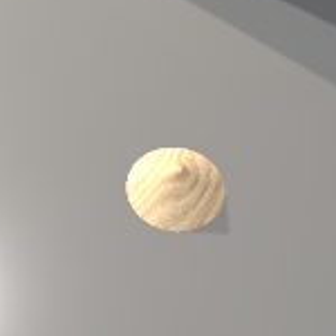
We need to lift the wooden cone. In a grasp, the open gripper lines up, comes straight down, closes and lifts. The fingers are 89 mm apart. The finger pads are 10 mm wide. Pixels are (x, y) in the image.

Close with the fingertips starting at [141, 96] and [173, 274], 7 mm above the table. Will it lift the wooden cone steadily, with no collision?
No
